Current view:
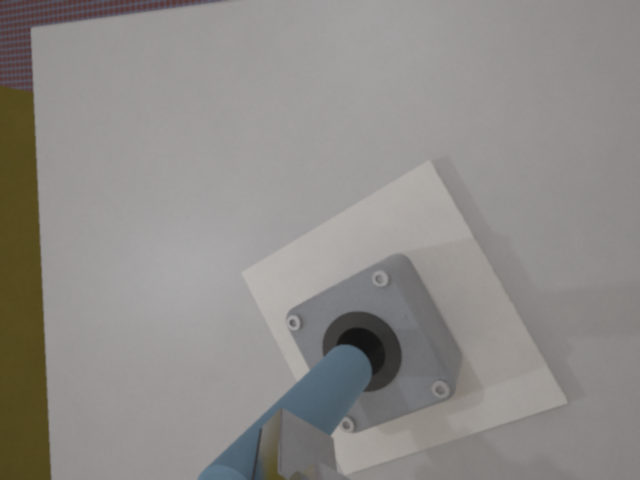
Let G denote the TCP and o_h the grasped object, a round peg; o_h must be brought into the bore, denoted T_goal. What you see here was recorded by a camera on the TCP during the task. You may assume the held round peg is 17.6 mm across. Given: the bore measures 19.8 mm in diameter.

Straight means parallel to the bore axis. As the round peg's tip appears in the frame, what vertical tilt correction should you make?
Tip tilted down
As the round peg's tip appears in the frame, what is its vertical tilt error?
Tip tilted up
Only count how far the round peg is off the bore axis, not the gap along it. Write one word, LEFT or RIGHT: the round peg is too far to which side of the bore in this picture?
LEFT
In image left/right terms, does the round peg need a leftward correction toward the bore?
No
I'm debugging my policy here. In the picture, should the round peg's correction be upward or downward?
Upward
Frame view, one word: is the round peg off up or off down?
down
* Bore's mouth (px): (360, 352)
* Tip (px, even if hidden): (349, 367)
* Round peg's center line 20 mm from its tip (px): (327, 391)
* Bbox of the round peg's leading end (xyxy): [330, 346, 369, 387]
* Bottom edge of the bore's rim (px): (359, 377)
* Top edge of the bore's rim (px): (360, 327)
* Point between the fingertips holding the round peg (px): (264, 465)
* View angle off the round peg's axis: 31 degrees
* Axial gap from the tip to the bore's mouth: 11 mm
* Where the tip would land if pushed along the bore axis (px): (358, 356)
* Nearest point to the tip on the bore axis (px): (351, 362)
